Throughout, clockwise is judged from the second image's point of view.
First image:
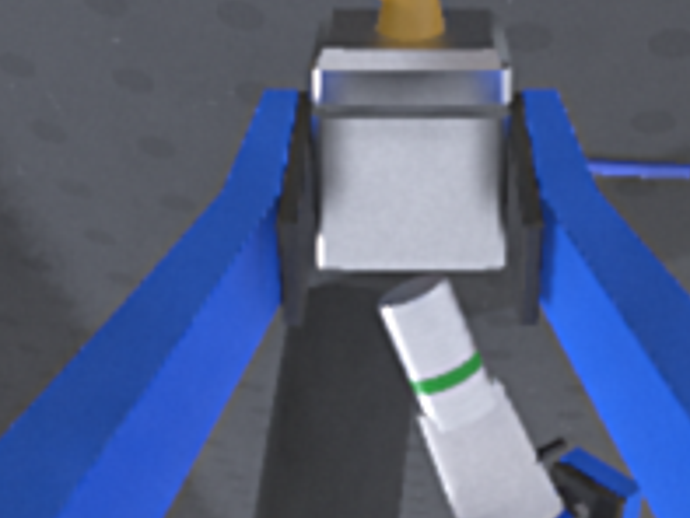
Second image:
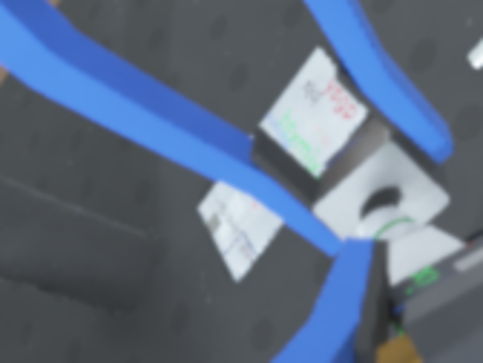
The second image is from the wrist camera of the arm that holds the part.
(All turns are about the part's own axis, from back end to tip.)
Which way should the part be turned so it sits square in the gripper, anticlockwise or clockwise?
clockwise
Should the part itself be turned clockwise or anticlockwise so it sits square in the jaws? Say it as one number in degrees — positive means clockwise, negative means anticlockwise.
26
